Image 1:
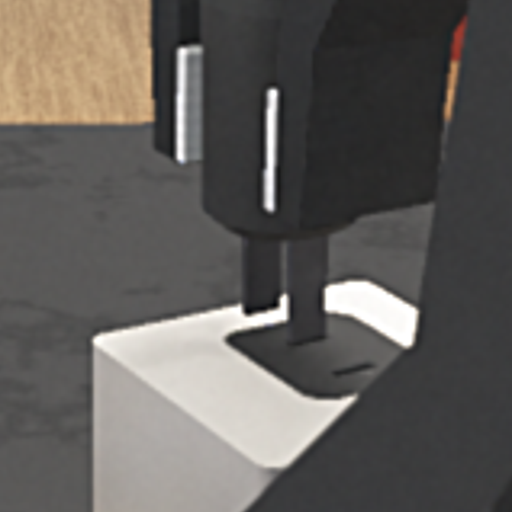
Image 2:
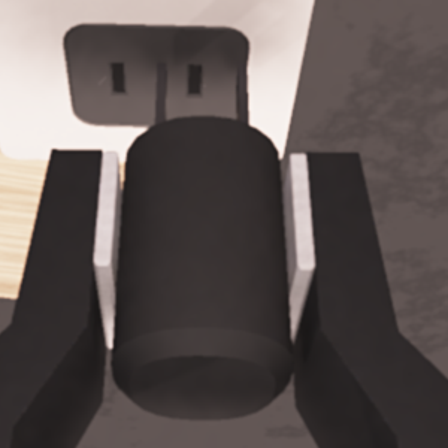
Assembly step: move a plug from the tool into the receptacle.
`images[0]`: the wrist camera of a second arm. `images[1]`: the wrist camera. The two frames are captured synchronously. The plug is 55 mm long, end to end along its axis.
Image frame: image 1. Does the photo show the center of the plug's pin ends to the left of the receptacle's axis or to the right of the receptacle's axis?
left
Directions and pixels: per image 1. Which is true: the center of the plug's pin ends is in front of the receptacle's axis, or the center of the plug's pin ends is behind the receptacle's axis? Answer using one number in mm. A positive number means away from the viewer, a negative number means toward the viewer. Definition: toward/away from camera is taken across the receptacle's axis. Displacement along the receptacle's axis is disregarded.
4.1
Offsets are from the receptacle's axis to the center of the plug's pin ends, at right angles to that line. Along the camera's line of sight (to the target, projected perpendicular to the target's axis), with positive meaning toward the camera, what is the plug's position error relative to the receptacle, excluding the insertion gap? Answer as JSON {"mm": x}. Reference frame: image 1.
{"mm": -4.1}
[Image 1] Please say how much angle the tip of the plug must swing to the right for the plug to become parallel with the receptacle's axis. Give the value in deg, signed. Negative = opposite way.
-1
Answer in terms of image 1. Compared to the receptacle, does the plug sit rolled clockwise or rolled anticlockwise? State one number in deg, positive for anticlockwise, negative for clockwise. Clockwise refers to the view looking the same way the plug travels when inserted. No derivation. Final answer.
1
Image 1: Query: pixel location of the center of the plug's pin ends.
(283, 326)
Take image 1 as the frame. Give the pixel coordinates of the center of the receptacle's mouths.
(330, 353)
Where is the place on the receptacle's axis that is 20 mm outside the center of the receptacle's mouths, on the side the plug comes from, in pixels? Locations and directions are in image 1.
(335, 231)
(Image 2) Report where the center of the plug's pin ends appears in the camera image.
(201, 75)
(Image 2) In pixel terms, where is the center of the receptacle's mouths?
(156, 80)
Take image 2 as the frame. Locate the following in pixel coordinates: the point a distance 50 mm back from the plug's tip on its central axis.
(201, 357)
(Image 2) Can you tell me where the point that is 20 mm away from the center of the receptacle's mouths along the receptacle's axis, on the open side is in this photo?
(151, 175)
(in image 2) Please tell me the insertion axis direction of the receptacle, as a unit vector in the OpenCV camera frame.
[0.03, -0.85, 0.53]
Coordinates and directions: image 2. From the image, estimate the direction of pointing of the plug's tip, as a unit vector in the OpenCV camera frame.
[0.03, -0.84, 0.54]
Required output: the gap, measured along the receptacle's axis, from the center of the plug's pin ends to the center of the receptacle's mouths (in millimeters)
2.6 mm
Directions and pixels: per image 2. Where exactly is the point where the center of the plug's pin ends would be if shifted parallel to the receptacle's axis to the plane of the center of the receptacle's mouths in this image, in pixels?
(201, 64)
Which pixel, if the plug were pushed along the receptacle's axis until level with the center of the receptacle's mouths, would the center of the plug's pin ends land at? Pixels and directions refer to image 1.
(282, 341)
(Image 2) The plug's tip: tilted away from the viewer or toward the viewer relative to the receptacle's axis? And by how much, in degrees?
away, 1 degree
